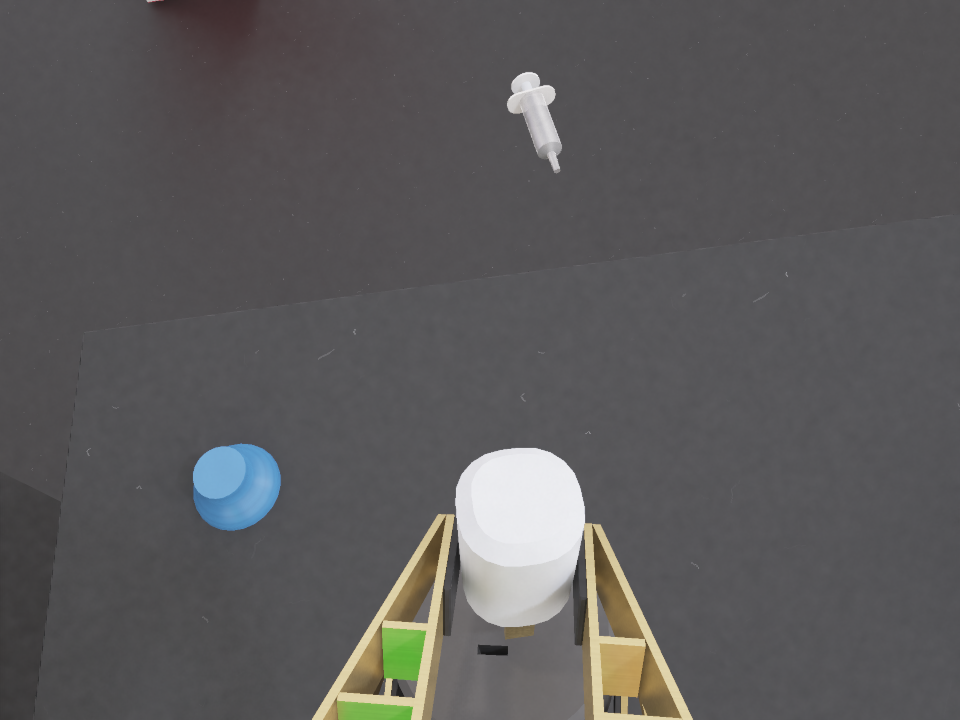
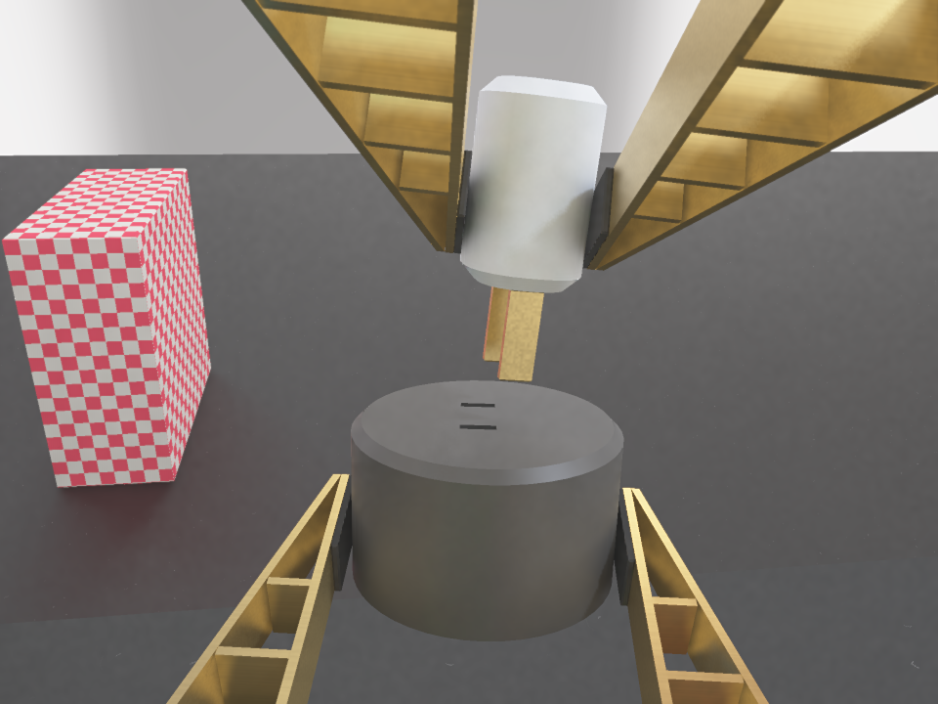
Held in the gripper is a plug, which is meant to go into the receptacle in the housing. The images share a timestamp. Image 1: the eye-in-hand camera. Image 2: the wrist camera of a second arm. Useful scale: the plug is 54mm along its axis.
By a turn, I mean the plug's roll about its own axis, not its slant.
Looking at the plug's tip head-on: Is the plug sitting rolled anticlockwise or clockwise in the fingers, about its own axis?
clockwise

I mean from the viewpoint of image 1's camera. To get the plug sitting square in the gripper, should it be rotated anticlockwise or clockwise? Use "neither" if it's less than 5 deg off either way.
clockwise

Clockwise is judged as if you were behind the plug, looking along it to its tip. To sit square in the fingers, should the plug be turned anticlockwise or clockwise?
clockwise

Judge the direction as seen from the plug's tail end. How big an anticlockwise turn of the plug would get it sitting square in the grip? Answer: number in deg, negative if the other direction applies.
-12
